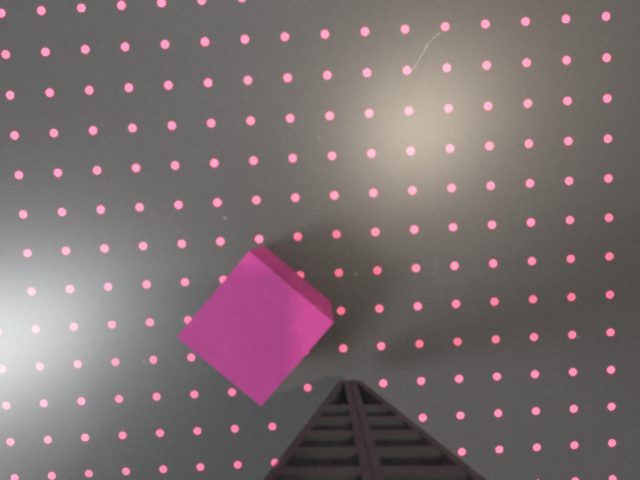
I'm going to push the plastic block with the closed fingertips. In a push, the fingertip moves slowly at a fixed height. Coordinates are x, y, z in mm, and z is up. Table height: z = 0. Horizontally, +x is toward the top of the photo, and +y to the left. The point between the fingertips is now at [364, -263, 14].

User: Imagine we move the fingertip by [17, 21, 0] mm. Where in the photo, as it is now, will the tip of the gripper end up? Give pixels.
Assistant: [290, 342]

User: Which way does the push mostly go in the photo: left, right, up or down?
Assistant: left

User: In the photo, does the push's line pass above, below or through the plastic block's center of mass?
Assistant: Through it

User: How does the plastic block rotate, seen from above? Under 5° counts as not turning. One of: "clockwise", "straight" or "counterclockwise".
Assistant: straight
